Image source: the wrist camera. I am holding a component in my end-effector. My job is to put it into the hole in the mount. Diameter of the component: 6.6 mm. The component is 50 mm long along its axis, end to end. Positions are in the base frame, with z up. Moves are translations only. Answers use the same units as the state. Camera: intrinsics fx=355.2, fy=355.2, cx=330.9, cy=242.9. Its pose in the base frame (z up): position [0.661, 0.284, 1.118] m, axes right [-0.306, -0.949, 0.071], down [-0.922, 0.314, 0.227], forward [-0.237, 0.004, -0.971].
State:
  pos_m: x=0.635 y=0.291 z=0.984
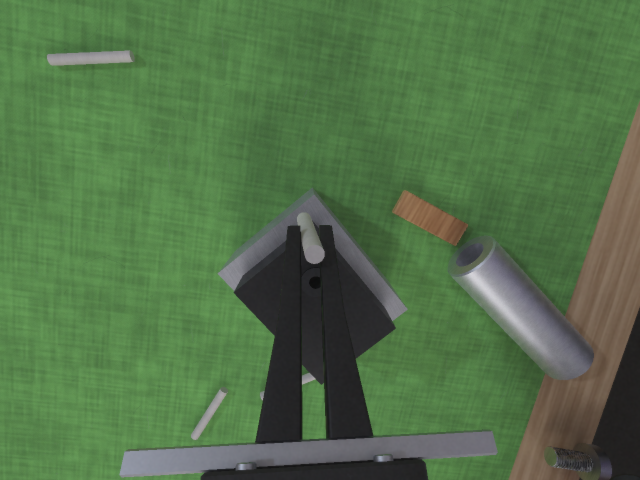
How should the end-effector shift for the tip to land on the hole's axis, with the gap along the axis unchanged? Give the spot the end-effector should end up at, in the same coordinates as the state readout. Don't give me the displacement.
x=0.600 y=0.297 z=0.984
